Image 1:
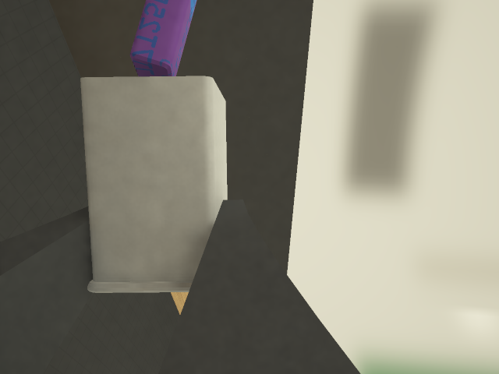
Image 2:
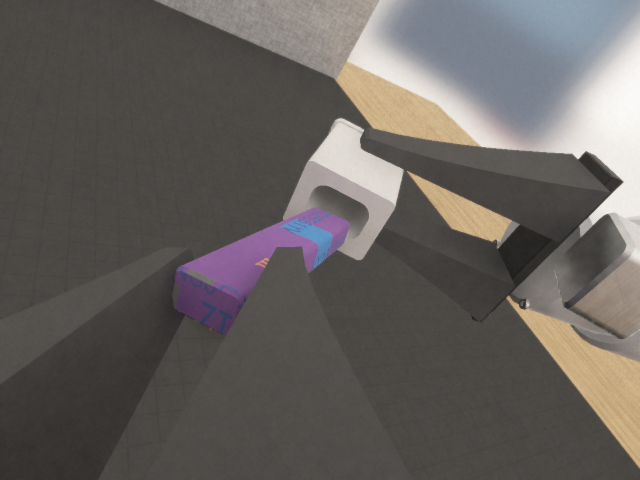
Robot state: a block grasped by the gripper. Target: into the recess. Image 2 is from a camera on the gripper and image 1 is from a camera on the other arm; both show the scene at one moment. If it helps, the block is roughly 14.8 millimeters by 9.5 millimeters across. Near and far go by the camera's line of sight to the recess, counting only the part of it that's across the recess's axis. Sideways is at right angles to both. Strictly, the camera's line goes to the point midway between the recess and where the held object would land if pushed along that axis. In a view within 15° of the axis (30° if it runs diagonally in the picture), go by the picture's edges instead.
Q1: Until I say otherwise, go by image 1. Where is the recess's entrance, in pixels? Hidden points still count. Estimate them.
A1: (166, 92)
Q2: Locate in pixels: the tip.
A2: (152, 74)
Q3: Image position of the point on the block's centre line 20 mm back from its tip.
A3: (173, 2)
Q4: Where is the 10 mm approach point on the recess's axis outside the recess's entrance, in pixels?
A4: (164, 50)
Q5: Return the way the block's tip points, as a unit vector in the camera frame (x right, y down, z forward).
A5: [-0.23, 0.97, -0.11]
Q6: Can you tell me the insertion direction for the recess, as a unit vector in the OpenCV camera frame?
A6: [0.01, 0.99, 0.10]
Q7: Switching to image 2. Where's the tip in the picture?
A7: (327, 226)
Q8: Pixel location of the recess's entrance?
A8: (336, 213)
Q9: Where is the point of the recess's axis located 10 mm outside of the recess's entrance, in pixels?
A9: (329, 227)
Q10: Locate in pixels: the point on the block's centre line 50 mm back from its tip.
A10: (256, 270)
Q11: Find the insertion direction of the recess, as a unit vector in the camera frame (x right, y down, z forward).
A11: [0.25, -0.52, 0.82]
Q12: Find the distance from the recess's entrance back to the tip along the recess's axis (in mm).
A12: 5 mm
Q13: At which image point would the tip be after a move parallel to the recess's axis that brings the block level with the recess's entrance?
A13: (330, 219)
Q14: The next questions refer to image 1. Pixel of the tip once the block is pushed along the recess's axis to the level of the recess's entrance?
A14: (153, 92)
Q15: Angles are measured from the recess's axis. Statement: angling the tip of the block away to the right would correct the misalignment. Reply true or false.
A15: true
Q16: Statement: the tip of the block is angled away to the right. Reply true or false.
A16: false
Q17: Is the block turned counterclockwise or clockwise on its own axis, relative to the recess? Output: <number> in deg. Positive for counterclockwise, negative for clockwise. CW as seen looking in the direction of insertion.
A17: +10
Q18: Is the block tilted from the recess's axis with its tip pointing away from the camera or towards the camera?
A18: towards
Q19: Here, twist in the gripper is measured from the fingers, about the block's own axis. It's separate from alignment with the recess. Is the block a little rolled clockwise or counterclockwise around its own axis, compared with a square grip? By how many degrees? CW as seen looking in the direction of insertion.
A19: clockwise, 20°
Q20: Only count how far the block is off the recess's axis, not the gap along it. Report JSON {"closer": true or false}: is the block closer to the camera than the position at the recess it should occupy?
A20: {"closer": false}
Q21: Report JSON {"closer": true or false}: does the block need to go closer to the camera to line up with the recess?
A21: {"closer": true}
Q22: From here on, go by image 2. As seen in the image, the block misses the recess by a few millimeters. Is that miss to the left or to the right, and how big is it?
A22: To the left, 1 mm
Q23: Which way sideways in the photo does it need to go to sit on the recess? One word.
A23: right
